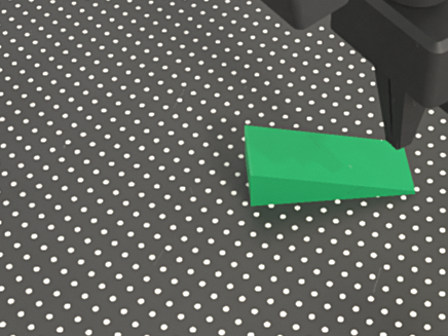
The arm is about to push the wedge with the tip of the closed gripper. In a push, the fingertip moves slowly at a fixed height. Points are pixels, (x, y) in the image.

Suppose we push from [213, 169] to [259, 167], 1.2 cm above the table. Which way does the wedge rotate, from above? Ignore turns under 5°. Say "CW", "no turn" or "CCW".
no turn
